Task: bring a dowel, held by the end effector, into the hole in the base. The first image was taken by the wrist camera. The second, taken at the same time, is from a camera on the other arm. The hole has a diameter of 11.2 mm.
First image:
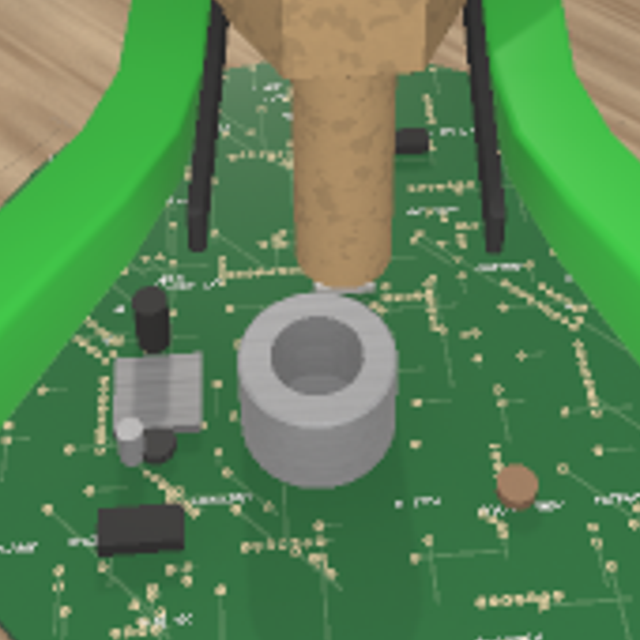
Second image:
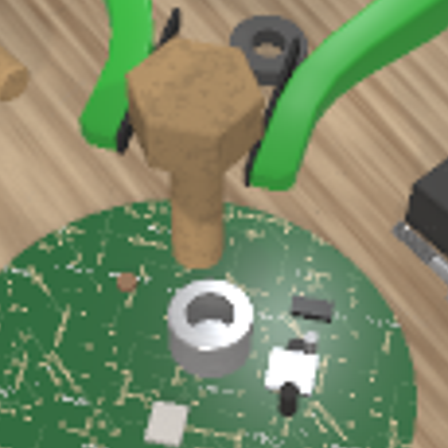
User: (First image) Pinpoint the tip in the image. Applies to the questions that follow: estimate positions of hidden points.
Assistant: [343, 255]
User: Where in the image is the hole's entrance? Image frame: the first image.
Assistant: [317, 355]
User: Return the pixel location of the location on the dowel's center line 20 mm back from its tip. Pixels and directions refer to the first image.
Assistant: [343, 125]
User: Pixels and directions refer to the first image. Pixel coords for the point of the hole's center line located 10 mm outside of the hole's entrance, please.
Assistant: [316, 299]
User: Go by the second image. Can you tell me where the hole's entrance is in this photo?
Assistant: [210, 313]
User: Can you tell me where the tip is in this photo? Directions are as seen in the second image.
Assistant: [198, 251]
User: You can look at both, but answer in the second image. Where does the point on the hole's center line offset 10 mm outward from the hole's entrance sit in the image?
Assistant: [210, 287]
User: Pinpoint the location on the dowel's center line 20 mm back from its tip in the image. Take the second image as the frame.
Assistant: [196, 189]
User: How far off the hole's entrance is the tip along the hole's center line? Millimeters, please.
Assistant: 19 mm
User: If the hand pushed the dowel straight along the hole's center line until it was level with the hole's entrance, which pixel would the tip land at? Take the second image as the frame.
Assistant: [198, 304]
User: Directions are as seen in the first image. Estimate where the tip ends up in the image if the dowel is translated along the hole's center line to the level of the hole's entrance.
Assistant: [343, 366]
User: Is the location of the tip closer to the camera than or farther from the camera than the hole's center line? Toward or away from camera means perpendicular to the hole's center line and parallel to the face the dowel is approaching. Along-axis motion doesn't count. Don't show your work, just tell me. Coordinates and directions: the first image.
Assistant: Closer
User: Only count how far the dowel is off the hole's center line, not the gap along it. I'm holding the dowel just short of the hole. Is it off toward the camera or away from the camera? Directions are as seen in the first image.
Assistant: It's off toward the camera.
